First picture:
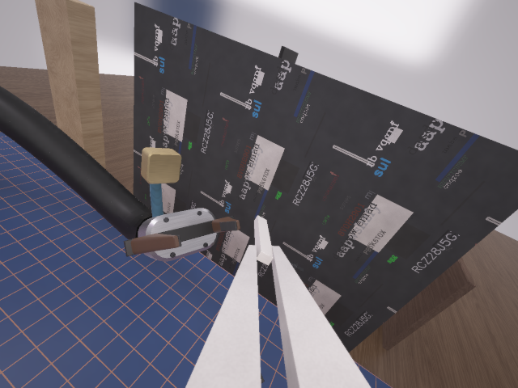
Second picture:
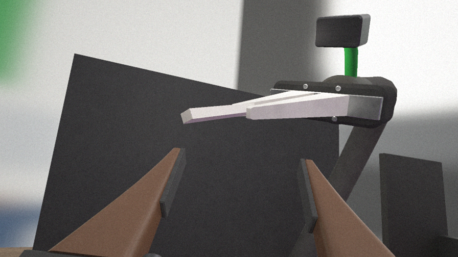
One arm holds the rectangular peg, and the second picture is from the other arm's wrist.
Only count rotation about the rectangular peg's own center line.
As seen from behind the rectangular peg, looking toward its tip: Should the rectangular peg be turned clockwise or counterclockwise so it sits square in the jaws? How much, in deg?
Counterclockwise, 27°
